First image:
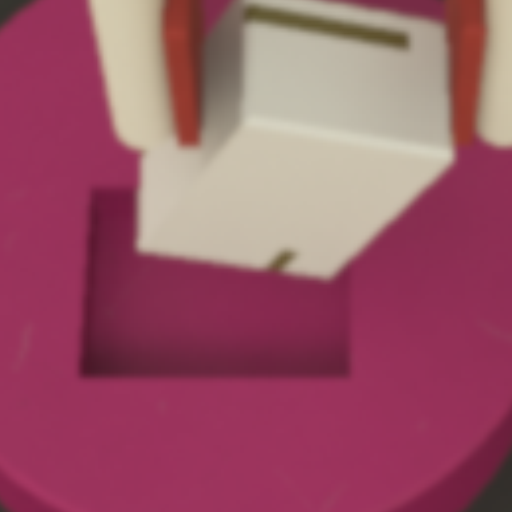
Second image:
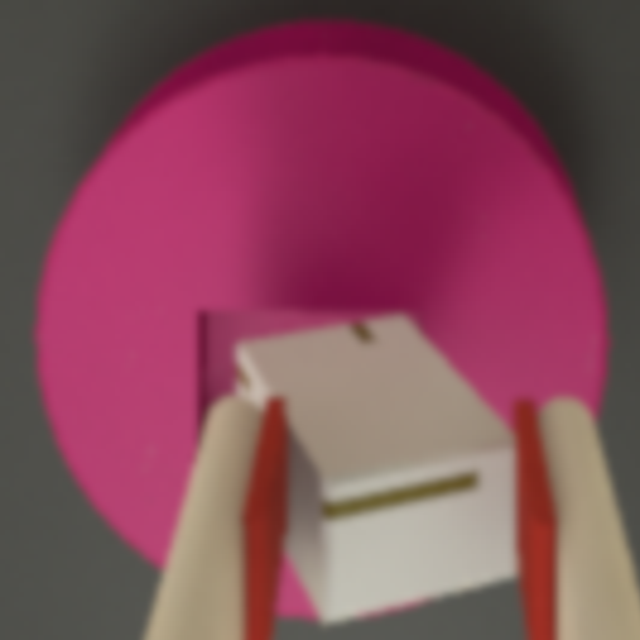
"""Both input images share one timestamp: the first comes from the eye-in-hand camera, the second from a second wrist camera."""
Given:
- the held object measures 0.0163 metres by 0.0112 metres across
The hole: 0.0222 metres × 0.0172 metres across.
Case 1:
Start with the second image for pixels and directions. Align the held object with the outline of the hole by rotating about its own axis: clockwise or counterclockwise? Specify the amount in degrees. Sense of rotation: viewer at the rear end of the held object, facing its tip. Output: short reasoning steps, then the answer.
Across its tip, its midline runs from (242,399) to (396,371)
Matched to the hole, that would run from (242,398) to (396,372)
So it's rolled about 1° counterclockwise
So: clockwise, 1 degree

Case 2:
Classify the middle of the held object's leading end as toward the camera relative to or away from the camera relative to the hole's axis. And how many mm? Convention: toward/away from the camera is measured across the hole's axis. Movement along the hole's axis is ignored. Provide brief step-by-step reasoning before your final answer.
The second image: tip at (321,385), hole at (309,397)
The first image: tip at (234,202), hole at (217,280)
Let g be the gap along the axis, d the offset away from the second image's camera, and s the offset to the right in the second image
s ≈ 1.0 mm
In the second image it looks -1.2 mm out along the axis: 0.44 g + 0.9 d - 0.01 s = -1.2
In the first image it looks 6.1 mm out along the axis: 0.39 g - 0.89 d - 0.24 s = 6.1
Solving: g = 6.3 mm, d = -4.4 mm
So: toward, 4.4 mm

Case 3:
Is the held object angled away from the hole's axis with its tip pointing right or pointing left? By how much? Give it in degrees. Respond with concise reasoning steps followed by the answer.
Tip at (321,385)
20 mm back along its center line: (400,496)
If it were straight, that would be at (306,503)
The difference has a component of 93.1 px right
At about 12.44 px/mm, that's 93.1 / 12.44 = 7.5 mm
Its rear end leans asin(7.5 / 20) = 22° that way, so its tip points left
So: left, 22 degrees
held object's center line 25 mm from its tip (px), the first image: (350,70)
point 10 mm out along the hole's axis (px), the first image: (212,231)
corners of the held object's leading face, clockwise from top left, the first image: (147,131), (320,159), (321,273), (142,247)
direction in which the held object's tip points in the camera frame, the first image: [-0.37, 0.46, 0.81]
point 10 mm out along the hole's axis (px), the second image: (301,450)
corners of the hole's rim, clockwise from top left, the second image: (197,309), (423,313), (420,485), (195,480)
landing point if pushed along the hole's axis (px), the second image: (324,355)
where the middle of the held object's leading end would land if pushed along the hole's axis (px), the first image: (237,233)
